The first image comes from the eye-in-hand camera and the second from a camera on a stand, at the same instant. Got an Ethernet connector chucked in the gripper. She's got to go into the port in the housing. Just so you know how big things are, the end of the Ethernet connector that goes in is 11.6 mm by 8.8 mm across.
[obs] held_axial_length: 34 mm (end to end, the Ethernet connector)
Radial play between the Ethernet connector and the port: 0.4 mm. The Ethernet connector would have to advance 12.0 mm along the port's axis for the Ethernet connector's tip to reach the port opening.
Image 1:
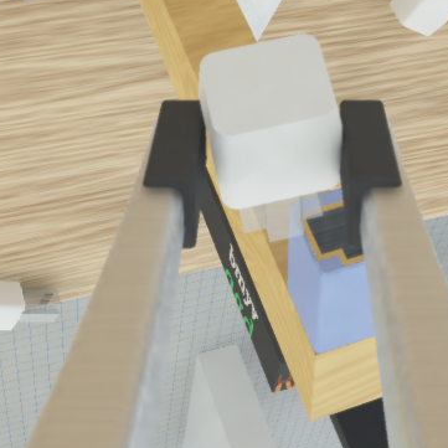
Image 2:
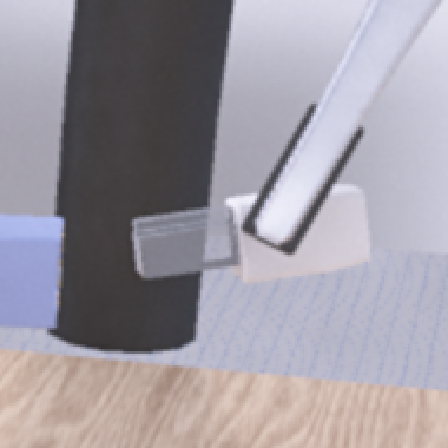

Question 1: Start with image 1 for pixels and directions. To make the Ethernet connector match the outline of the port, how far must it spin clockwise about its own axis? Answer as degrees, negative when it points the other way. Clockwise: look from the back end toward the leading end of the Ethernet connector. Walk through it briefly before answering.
Across its leading end, its midline runs from (239, 213) to (317, 196)
Matched to the port, that would run from (240, 218) to (315, 191)
So it's rolled about 8° clockwise
=> -8

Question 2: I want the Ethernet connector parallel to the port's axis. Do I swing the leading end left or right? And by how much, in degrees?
2° left

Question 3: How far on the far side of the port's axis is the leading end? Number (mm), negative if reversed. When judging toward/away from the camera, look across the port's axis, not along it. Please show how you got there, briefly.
Image 1: leading end at (278, 204), port at (349, 224)
Image 2: leading end at (138, 254), port at (59, 273)
Let g be the gap along the axis, d the offset away from image 1's camera, and s the offset to the right in image 1
s ≈ -10.9 mm
In image 1 it looks 1.7 mm out along the axis: 0.57 g + 0.82 d + 0.05 s = 1.7
In image 2 it looks 12.2 mm out along the axis: 1.0 g - 0.02 s = 12.2
Solving: g = 12.0 mm, d = -5.6 mm
=> -5.6

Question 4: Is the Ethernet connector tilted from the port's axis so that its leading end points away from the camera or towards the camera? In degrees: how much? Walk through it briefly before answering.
If it were straight, the Ethernet connector would be seen about 35° from end-on
It's seen about 24° from end-on
Its back end leans 35 - 24 = 11° towards the camera, so its leading end points away from the camera
=> 11° away
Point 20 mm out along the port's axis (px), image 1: (358, 145)
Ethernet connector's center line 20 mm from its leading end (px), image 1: (272, 141)
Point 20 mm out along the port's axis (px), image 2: (190, 279)
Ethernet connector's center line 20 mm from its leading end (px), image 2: (266, 236)
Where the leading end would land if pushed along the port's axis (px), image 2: (62, 251)
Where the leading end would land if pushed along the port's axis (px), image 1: (278, 249)

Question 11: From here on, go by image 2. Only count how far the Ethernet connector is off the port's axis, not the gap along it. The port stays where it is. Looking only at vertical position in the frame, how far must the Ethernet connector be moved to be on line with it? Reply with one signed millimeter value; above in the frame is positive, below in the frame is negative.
-3.5 mm

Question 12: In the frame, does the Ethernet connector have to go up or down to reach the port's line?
It has to go down in the frame.

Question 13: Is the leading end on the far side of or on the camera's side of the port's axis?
Far side
